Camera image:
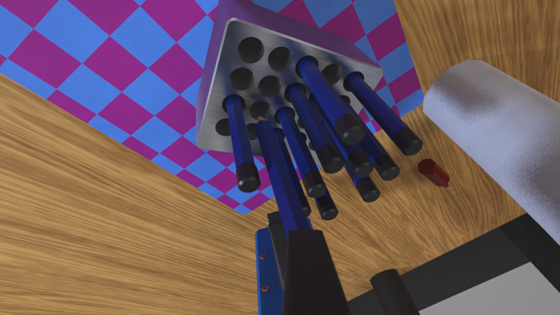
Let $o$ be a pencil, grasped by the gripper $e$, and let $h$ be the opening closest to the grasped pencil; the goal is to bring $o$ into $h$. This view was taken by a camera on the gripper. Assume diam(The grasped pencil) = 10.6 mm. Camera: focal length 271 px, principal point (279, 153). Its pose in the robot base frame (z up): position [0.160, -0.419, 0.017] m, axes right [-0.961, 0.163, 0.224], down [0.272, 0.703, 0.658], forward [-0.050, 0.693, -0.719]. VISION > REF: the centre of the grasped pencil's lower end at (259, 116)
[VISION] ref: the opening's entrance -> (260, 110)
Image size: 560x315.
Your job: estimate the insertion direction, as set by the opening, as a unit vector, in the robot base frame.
[0.00, 0.00, -1.00]
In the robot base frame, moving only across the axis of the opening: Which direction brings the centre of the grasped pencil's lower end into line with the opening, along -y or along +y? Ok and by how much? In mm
3 mm +y
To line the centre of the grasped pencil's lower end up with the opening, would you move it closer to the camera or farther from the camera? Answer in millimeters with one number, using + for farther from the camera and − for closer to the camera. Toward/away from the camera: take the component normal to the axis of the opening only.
4
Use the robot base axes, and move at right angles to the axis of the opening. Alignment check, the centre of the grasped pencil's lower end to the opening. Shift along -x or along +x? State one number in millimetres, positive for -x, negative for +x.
2
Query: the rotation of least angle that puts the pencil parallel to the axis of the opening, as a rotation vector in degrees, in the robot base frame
[-5, 1, 0]
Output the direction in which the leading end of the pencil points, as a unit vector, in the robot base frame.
[0.01, 0.10, -1.00]
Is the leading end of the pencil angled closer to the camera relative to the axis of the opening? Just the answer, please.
no
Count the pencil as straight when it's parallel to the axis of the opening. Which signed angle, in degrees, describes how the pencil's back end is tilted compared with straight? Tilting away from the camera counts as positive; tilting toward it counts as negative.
-5°
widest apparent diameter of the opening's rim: 23 px
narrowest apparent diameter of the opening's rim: 19 px
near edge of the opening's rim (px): (257, 101)
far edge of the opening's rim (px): (263, 119)
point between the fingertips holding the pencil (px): (304, 240)
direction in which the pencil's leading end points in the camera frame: [-0.22, -0.58, 0.78]
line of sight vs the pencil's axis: 30 deg
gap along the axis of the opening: 11 mm
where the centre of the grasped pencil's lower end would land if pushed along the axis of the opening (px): (256, 107)
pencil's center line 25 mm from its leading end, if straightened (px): (266, 140)
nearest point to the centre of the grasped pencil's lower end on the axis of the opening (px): (263, 119)
